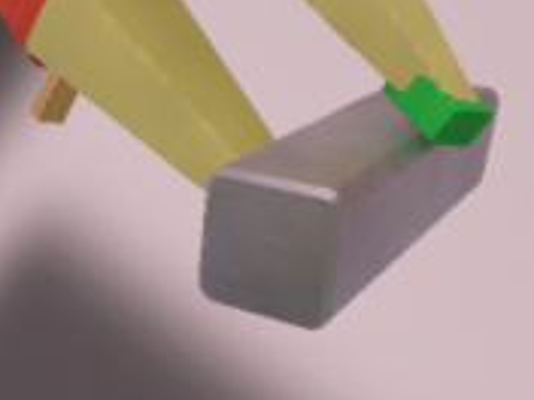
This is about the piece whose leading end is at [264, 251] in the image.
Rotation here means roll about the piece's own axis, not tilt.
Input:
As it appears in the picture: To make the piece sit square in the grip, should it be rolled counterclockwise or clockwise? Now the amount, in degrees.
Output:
29 degrees clockwise

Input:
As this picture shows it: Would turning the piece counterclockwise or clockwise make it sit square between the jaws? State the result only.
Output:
Clockwise
